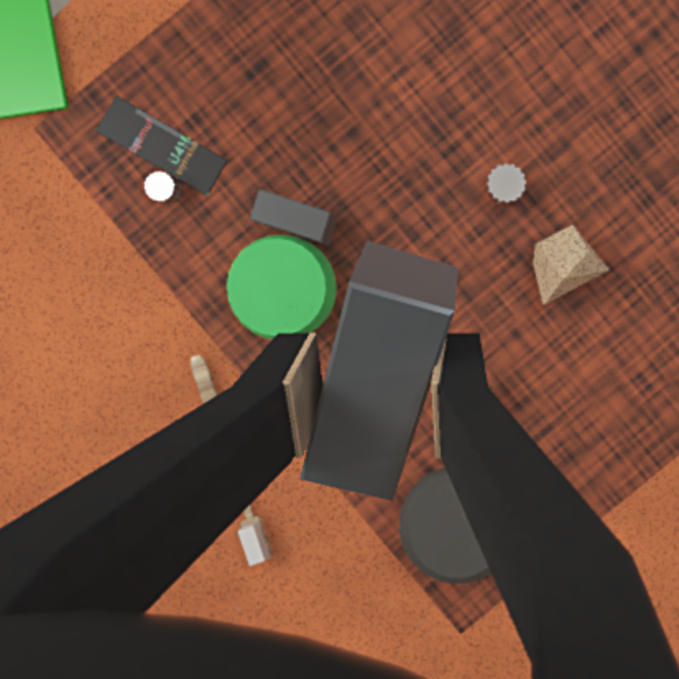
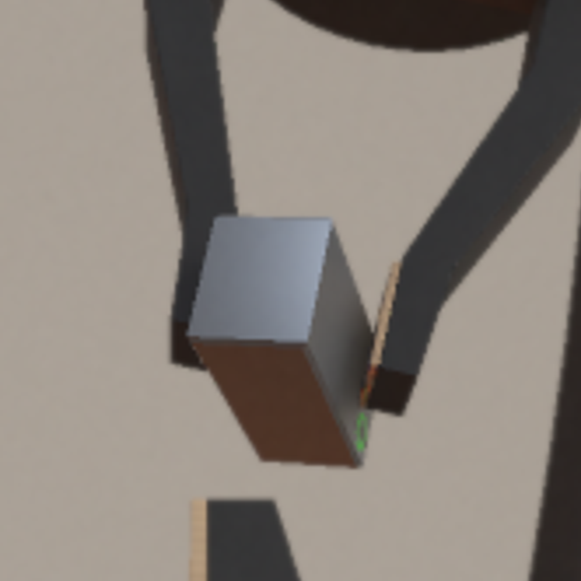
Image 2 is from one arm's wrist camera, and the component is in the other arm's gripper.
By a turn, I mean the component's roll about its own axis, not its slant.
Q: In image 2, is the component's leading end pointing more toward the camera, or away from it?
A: Toward

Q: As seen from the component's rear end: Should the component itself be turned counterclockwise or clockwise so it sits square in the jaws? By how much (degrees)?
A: Counterclockwise, 18°

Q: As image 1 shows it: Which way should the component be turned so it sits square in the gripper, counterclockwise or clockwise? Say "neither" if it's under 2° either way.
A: Counterclockwise
